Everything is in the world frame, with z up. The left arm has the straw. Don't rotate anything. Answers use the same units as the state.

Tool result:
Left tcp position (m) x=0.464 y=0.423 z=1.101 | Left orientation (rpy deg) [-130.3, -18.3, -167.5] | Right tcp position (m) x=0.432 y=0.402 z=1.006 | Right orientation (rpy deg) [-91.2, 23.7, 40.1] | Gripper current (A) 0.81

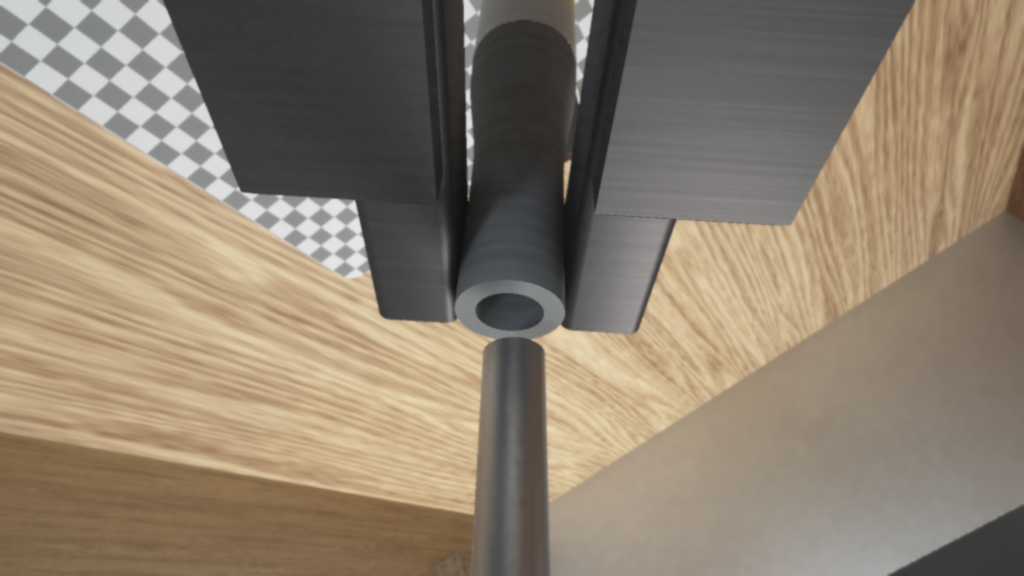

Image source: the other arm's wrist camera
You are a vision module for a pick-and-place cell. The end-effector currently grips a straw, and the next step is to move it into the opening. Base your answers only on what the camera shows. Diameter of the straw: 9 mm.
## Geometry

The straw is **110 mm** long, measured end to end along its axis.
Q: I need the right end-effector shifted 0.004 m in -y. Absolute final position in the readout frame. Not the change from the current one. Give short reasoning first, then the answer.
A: Now at x=0.432 y=0.402 z=1.006
Move by x=0.000 y=-0.004 z=0.000
x: 0.432 + 0.000 = 0.432
y: 0.402 - 0.004 = 0.398
z: 1.006 + 0.000 = 1.006
Answer: x=0.432 y=0.398 z=1.006
